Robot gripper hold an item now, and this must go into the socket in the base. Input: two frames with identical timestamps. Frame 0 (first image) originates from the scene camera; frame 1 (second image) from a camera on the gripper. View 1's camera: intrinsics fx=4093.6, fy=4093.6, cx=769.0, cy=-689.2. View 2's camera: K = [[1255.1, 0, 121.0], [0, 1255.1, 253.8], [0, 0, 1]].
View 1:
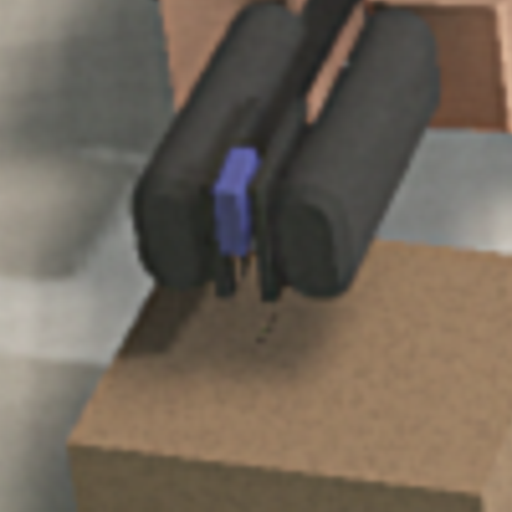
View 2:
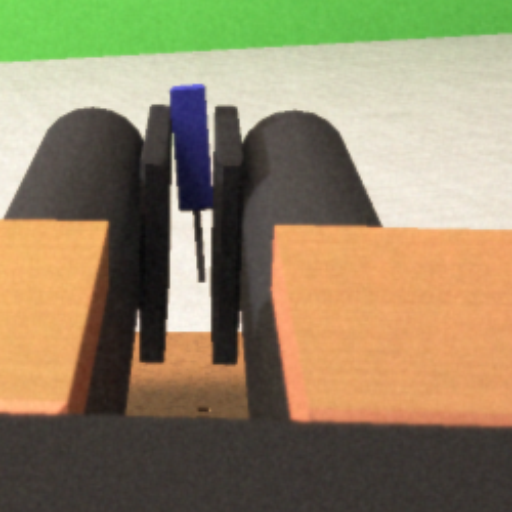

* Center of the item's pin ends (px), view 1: (246, 271)
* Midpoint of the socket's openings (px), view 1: (265, 328)
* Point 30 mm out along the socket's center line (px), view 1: (243, 159)
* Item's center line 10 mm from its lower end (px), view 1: (240, 220)
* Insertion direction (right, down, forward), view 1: [0.05, 0.90, 0.44]
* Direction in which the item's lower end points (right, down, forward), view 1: [0.01, 0.84, 0.55]
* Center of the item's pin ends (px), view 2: (201, 278)
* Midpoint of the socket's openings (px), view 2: (203, 418)
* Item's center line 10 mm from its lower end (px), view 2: (194, 182)
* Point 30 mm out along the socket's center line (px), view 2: (201, 132)
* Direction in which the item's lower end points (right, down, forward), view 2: [0.08, 0.99, 0.15]
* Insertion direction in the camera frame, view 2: [0.03, 0.96, 0.27]
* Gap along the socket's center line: 1.39 cm
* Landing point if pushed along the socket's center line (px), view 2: (203, 402)
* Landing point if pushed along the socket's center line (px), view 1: (256, 348)
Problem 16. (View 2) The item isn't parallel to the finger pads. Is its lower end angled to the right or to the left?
Right
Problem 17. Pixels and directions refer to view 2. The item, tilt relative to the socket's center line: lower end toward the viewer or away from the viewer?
Toward
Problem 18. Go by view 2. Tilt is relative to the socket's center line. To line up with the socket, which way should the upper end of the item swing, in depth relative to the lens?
Toward the lens
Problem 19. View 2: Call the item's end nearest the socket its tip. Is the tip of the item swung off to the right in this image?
Yes.
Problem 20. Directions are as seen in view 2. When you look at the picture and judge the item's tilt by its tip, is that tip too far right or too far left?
The tip is too far right.
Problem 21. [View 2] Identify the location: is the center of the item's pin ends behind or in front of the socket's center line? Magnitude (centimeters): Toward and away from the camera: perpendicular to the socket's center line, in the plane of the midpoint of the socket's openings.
Behind, 0.44 cm
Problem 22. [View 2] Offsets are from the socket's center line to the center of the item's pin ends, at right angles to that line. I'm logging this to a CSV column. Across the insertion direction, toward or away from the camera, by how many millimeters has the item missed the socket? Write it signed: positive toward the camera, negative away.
-4.4
